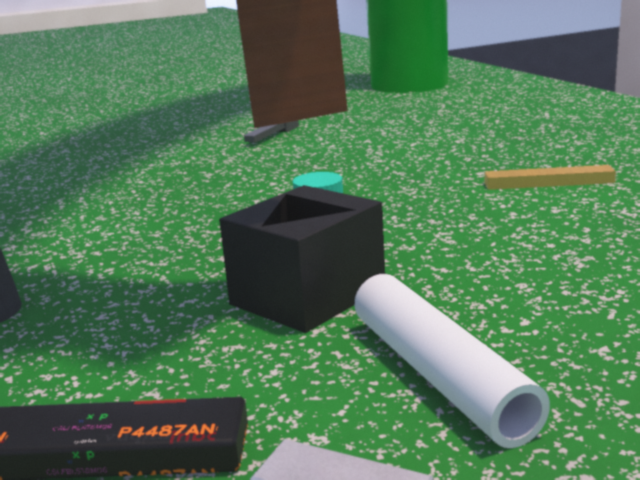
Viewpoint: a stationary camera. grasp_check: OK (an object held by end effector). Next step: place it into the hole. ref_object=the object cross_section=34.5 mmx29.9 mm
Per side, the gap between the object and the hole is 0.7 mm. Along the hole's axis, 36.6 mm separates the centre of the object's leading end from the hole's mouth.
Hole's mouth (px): (301,209)
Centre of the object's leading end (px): (293,114)
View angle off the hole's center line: 71°
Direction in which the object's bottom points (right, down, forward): [0.11, 0.92, 0.37]
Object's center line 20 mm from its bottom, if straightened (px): (289,58)
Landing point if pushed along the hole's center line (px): (301,209)
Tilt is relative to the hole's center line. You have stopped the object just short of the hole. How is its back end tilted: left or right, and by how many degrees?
Left, 3°
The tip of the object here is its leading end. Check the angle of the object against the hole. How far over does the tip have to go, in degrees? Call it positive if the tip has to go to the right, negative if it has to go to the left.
-3°
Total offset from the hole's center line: 0.0 mm
